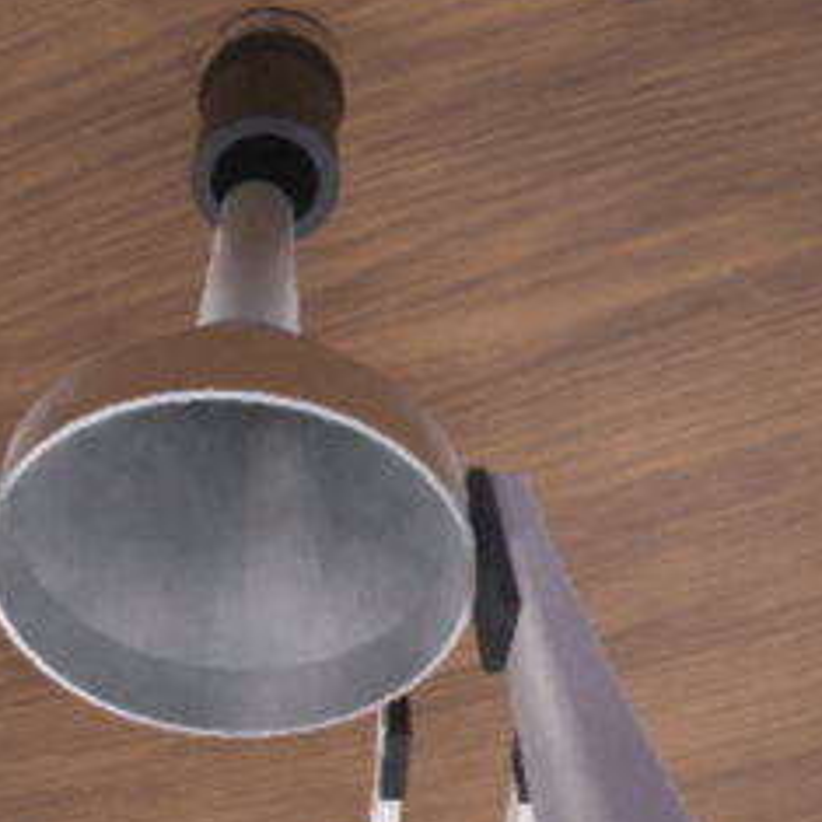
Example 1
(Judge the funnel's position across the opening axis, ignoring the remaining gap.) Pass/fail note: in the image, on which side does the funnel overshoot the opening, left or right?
Left
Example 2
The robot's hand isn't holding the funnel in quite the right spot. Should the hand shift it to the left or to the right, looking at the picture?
It should shift it to the right.
